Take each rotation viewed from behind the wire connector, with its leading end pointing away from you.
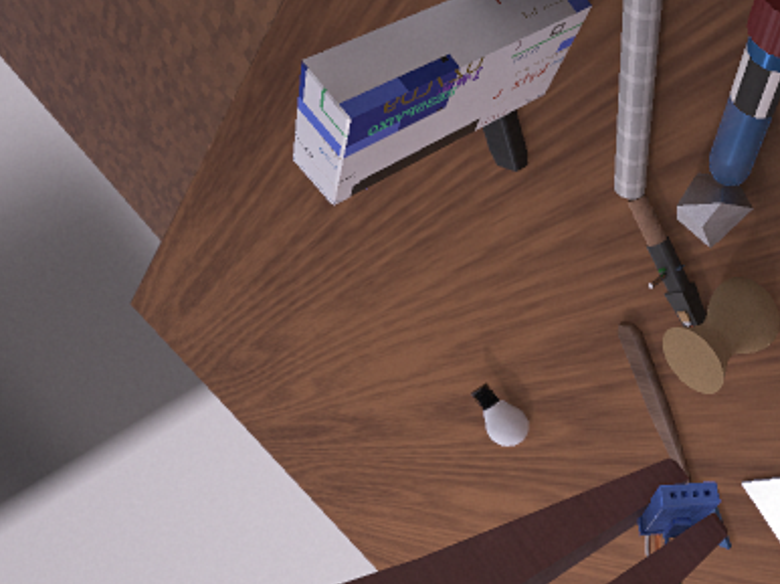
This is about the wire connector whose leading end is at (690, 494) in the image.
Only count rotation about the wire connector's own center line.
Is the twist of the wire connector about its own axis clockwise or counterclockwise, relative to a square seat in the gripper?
counterclockwise
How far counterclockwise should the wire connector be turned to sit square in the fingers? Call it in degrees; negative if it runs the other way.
-28
